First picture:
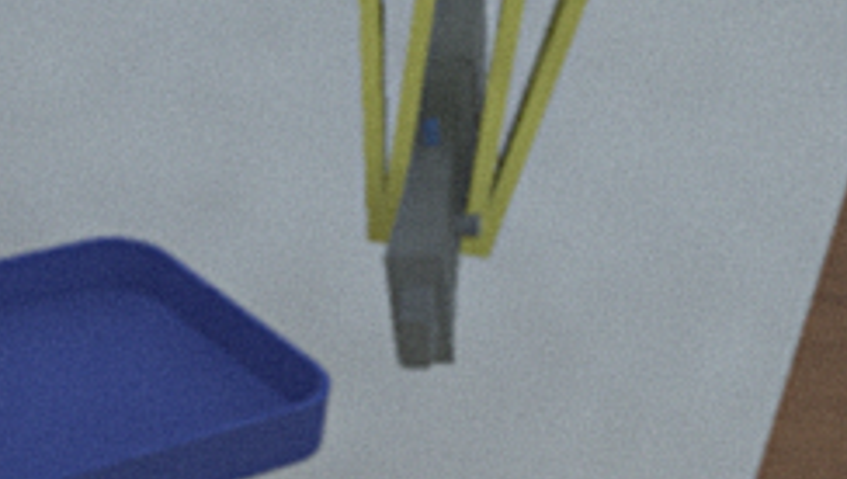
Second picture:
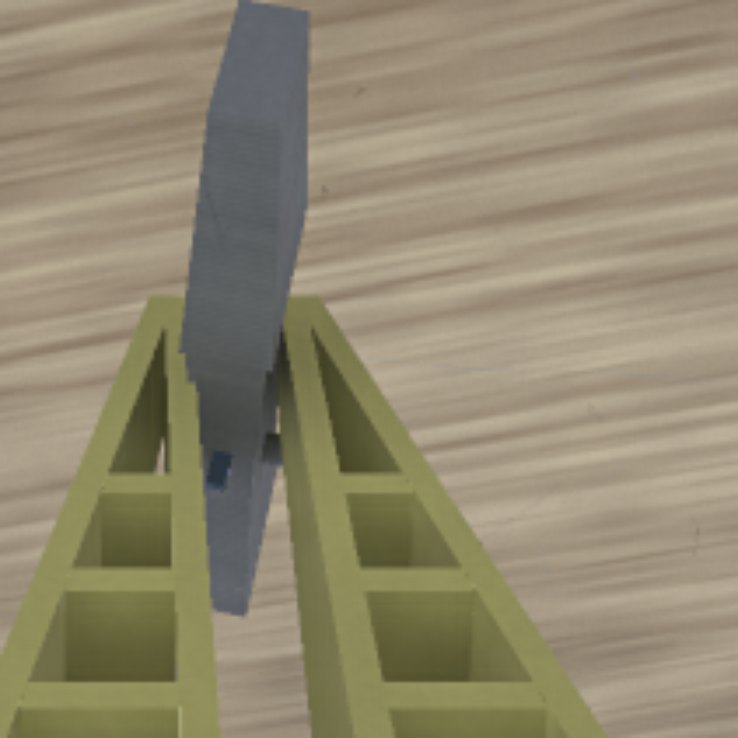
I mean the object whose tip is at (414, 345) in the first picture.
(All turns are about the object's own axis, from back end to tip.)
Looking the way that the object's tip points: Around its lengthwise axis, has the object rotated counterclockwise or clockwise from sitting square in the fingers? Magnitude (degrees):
14° clockwise

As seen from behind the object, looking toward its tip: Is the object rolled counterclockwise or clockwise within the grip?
Clockwise

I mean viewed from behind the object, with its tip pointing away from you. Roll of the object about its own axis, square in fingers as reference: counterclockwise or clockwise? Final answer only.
Clockwise

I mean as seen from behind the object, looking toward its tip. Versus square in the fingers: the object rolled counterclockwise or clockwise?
Clockwise
